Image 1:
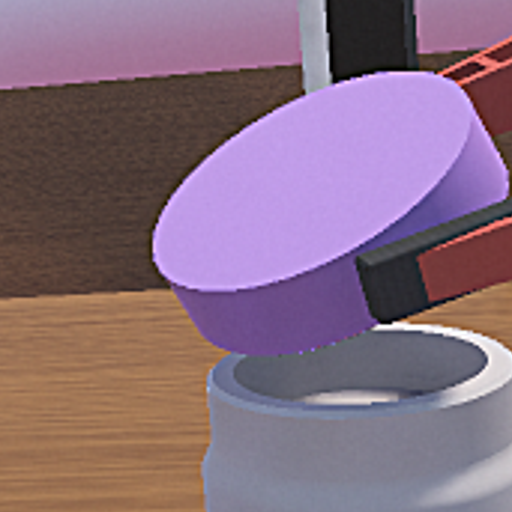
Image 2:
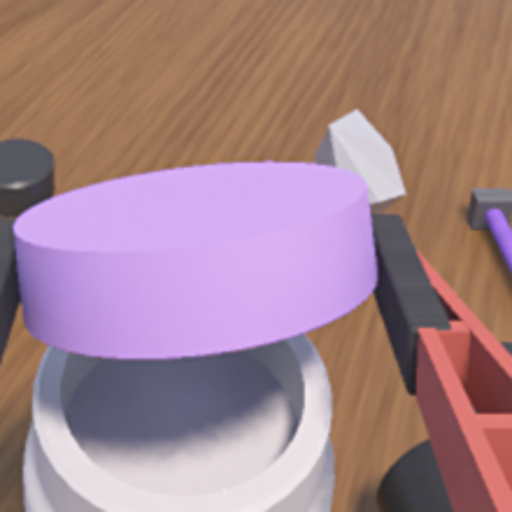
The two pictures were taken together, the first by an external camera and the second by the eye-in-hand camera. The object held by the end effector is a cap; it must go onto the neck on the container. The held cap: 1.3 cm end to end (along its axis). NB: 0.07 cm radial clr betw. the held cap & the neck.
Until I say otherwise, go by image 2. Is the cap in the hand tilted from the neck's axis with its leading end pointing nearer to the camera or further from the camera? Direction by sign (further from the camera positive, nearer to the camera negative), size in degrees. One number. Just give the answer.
-26

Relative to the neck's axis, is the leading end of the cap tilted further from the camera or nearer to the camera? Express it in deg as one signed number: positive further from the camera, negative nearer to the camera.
-26

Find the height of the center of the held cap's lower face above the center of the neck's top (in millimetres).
18.2 mm

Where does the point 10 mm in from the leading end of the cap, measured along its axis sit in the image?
(192, 218)

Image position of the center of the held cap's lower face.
(200, 288)

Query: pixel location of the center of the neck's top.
(183, 381)

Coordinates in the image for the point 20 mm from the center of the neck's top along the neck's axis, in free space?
(188, 278)

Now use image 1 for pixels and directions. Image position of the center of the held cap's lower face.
(345, 243)

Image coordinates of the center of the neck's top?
(358, 364)

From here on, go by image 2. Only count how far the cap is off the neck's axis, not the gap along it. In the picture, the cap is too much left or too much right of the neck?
Too much right

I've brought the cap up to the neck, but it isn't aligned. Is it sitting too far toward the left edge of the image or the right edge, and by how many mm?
The right edge, 1.8 mm

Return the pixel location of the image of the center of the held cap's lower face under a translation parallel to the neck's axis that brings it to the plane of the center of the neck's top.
(195, 381)

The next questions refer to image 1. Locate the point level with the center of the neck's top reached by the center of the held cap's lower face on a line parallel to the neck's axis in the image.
(354, 361)

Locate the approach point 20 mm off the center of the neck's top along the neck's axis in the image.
(348, 234)
